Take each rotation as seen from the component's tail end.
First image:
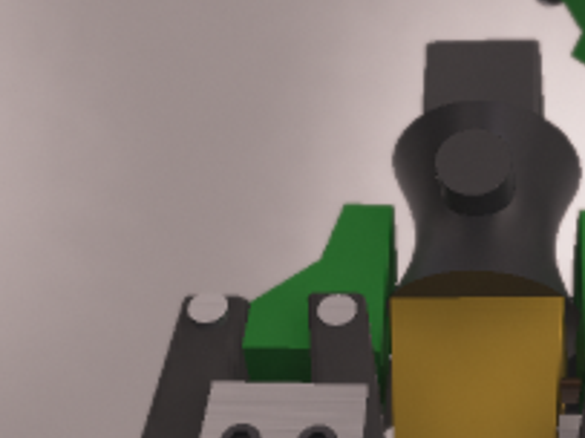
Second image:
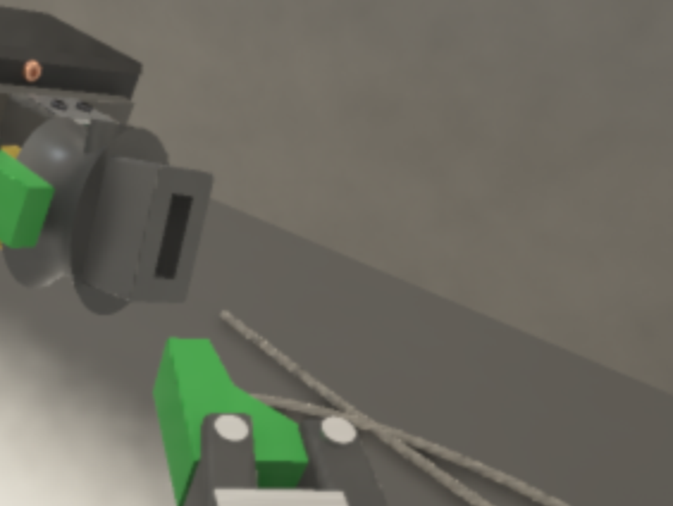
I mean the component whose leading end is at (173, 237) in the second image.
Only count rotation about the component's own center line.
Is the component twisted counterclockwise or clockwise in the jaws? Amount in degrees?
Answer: 5° counterclockwise
